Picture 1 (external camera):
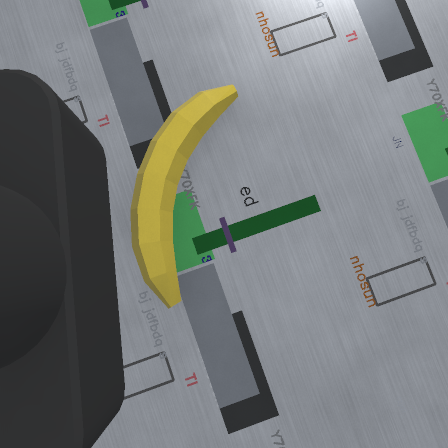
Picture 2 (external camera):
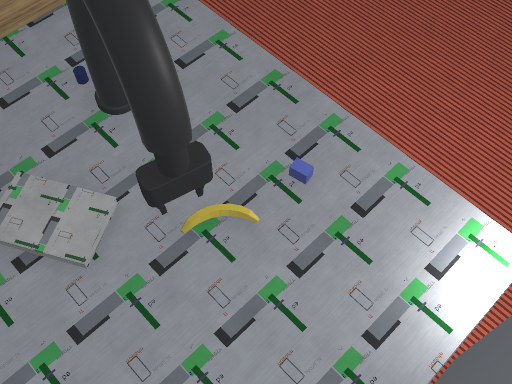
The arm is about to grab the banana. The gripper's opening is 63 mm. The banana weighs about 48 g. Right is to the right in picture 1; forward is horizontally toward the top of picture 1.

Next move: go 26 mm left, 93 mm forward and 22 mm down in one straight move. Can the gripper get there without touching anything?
Yes.
